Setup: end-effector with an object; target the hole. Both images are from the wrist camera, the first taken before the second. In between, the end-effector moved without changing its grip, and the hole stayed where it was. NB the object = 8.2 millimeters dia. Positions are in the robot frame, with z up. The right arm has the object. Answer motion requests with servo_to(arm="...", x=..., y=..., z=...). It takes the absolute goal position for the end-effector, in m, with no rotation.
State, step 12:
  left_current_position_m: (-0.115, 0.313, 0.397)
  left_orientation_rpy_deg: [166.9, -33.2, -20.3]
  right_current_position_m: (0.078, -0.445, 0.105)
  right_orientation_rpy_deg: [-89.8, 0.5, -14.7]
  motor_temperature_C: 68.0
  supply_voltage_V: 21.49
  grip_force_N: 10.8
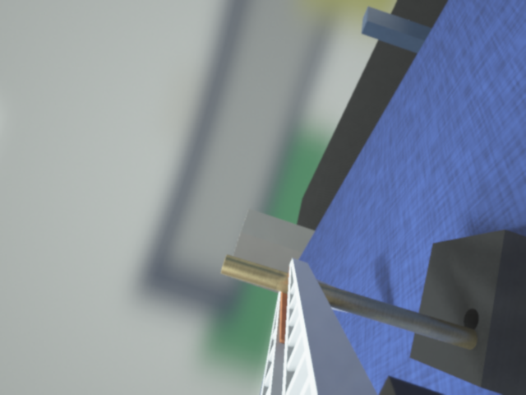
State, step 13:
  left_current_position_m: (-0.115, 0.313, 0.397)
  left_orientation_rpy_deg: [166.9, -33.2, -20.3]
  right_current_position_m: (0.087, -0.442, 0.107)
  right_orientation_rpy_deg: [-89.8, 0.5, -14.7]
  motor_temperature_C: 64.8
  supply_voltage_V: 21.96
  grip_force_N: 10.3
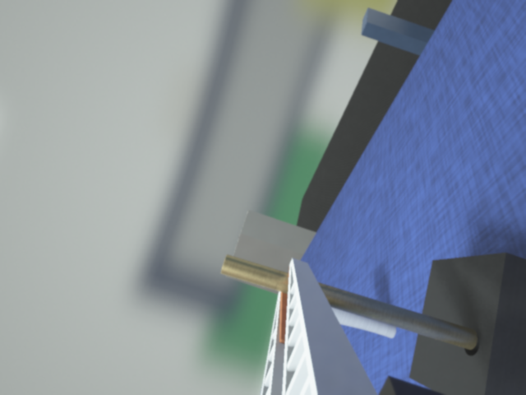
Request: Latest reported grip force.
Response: 10.3 N

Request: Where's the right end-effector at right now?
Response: (0.087, -0.442, 0.107)
